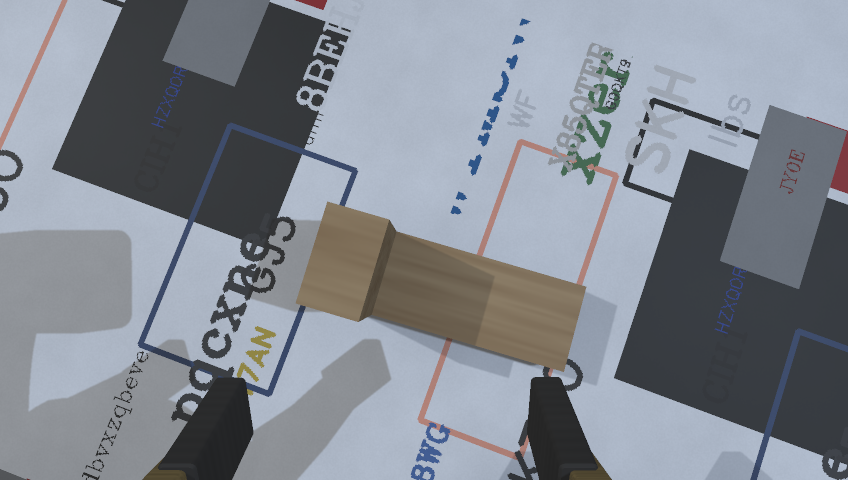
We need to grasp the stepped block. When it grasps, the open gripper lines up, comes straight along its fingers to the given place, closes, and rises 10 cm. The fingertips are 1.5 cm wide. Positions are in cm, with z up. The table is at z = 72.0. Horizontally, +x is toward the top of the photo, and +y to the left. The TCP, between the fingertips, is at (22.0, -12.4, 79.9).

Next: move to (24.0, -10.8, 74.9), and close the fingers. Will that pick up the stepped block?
Yes

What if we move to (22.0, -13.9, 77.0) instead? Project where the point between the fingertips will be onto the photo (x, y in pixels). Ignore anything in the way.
(444, 382)

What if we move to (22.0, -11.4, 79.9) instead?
(346, 407)

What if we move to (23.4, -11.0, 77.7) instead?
(346, 339)

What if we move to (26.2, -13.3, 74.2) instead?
(426, 252)
